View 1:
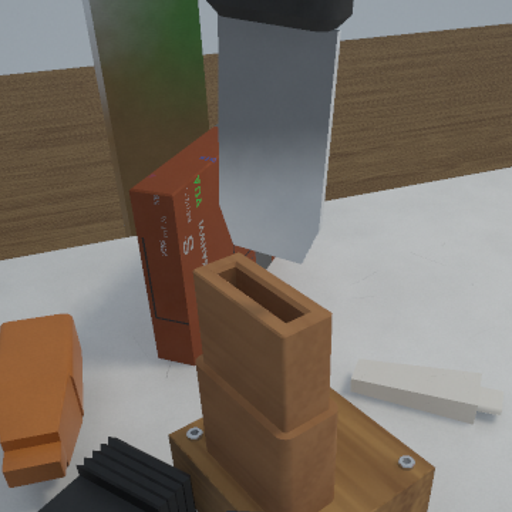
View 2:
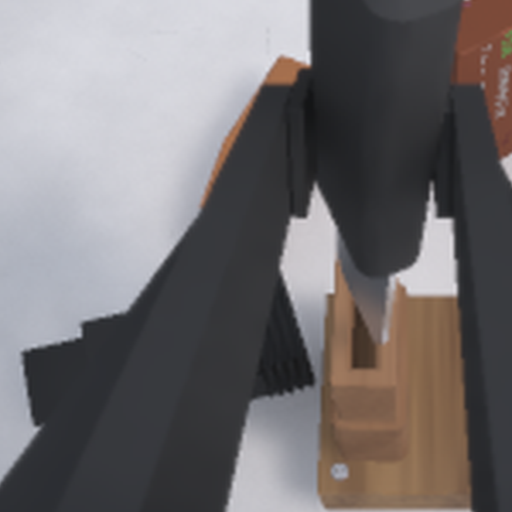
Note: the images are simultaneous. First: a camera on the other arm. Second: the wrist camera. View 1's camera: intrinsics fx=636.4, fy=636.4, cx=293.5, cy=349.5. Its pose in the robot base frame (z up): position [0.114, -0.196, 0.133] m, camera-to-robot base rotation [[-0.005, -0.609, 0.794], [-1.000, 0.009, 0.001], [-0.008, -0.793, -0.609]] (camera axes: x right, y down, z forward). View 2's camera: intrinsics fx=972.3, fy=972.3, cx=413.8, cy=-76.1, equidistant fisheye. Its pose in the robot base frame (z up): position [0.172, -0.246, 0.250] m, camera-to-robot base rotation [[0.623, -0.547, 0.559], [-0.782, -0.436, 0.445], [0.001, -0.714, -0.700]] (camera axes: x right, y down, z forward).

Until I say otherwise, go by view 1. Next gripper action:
Swing the grasped part's top 4 deg to the left, pivoting on its bottom. Twist it 25 deg clockwise, as seen from its top. Move the grasped part 2 mm to the left and 3 mm further from the camera. Then push it straight in.
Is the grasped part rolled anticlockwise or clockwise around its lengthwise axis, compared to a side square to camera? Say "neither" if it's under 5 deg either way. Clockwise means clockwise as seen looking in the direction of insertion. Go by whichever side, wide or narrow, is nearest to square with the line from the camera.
clockwise
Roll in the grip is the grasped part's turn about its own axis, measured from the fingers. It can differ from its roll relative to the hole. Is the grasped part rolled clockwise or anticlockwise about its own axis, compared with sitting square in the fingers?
anticlockwise
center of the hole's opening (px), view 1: [258, 289]
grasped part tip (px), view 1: [267, 253]
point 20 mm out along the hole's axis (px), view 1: [254, 200]
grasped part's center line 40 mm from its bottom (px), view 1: [277, 29]
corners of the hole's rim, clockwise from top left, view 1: [216, 270], [235, 263], [305, 311], [286, 320]
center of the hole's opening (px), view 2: [364, 311]
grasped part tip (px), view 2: [360, 309]
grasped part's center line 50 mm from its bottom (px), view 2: [367, 191]
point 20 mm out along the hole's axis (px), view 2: [360, 271]
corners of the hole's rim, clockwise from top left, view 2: [354, 258], [377, 258], [375, 367], [350, 366]
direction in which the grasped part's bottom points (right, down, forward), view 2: [-0.07, 0.69, 0.72]
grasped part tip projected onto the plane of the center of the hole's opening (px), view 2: [362, 328]
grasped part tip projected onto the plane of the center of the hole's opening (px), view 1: [269, 298]
